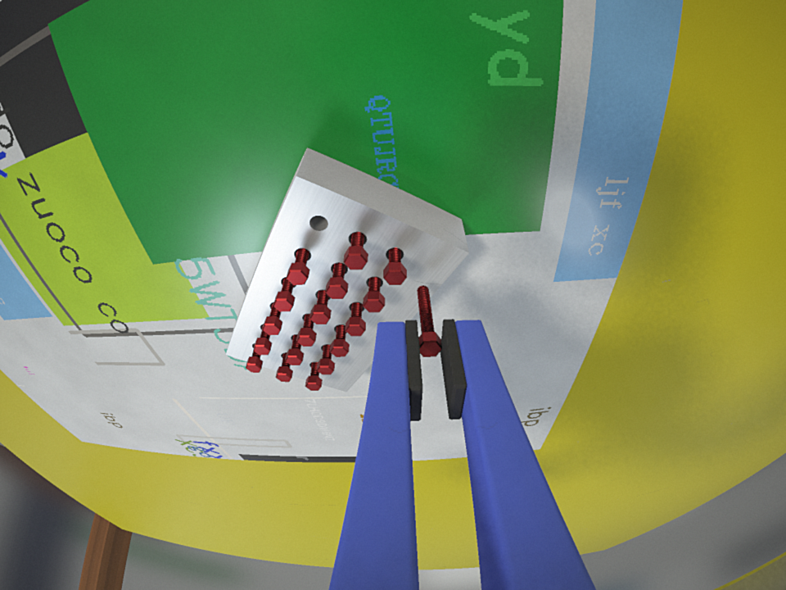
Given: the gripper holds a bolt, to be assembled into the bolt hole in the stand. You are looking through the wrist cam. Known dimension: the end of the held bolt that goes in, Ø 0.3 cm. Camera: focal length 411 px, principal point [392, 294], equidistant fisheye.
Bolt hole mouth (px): [318, 223]
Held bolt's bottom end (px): [422, 289]
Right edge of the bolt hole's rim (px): [328, 223]
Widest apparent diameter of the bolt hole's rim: 19 px
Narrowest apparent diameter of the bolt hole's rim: 15 px
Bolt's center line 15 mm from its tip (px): [427, 330]
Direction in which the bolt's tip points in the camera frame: [-0.01, -0.59, 0.80]
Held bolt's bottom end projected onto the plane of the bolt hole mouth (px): [421, 277]
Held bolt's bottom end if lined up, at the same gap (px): [315, 235]
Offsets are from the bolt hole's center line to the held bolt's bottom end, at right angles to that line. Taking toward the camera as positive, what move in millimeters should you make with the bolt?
15.1 mm
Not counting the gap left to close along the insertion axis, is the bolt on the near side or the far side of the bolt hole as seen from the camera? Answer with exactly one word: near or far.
far
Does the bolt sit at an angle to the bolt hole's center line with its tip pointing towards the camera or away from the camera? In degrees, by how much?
9.0° away
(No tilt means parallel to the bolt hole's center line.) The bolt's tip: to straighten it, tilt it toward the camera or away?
Toward, by 9.0°.
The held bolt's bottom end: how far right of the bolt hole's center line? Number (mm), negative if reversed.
+25.1
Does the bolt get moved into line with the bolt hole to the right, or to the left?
left
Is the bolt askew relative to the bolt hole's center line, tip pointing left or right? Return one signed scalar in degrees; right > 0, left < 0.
+0.3
